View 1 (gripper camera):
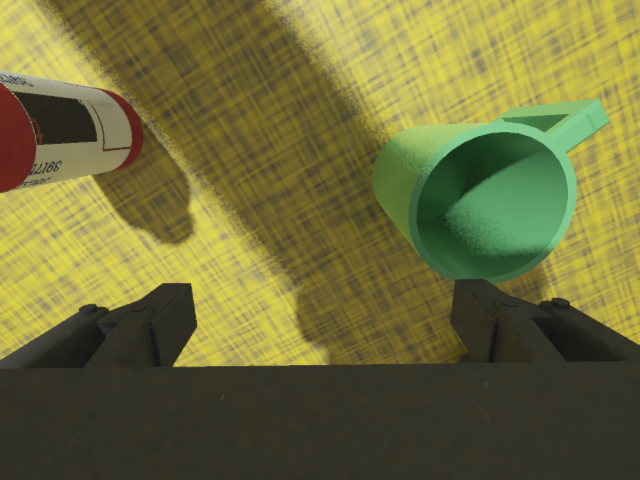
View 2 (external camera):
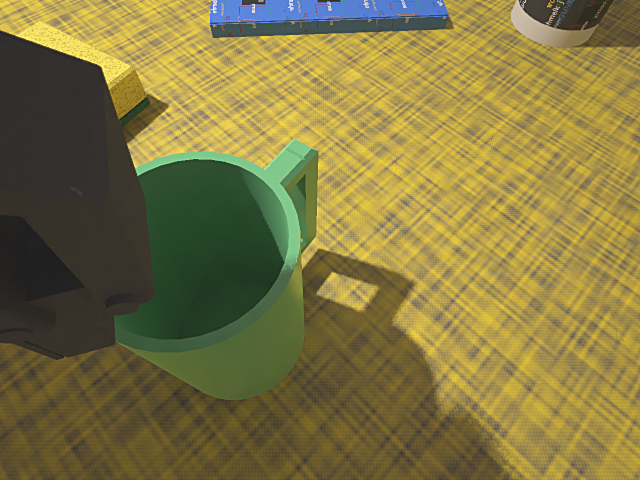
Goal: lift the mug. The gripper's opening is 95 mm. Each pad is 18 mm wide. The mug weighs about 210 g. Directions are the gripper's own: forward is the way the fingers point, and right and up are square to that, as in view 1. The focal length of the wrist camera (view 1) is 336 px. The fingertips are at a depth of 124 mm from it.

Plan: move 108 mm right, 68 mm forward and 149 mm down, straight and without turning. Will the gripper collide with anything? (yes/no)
no
